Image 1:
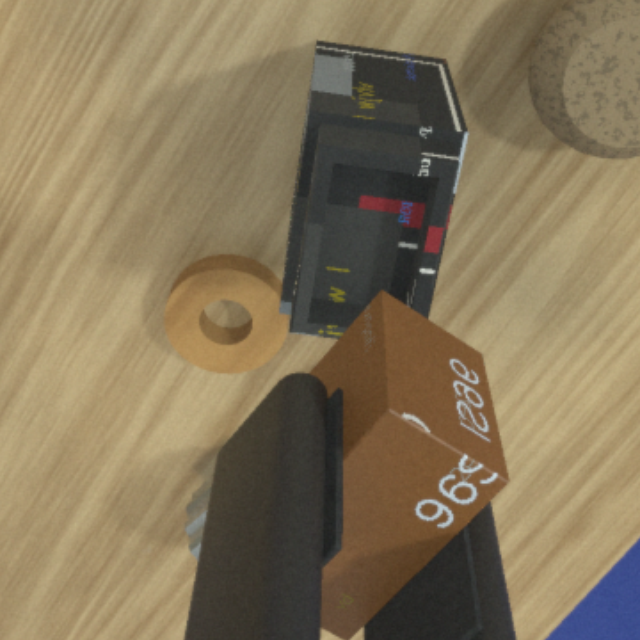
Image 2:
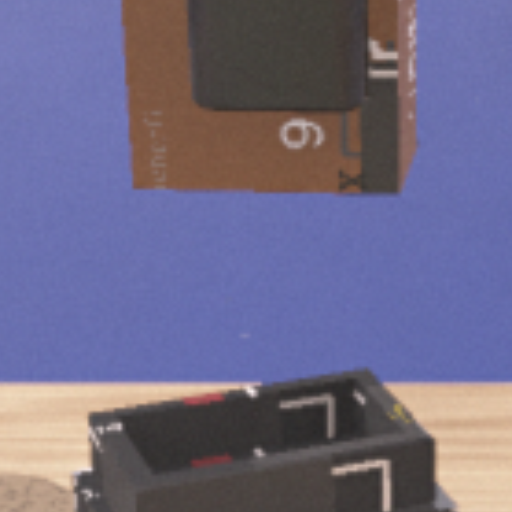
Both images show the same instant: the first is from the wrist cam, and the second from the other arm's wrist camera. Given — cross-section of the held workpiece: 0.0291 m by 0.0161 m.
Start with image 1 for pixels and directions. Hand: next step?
Roll the held workpiece 28° anticlockwise, as seen from its tail end. Move the held workpiece 2 mm to the right and 3 mm nearer to the camera. Then guide it straight in.
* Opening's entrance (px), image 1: (371, 252)
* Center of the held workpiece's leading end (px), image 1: (363, 396)
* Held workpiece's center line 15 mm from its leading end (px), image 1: (366, 485)
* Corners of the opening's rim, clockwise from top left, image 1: (333, 162), (439, 177), (406, 335), (307, 322)
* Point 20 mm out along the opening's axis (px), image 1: (374, 328)
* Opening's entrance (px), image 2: (258, 424)
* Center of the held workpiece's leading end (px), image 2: (278, 169)
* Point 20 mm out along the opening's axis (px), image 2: (251, 260)
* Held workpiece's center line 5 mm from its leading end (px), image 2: (276, 125)
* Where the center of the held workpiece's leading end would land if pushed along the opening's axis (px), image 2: (287, 424)
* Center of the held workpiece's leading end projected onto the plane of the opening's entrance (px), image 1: (360, 267)
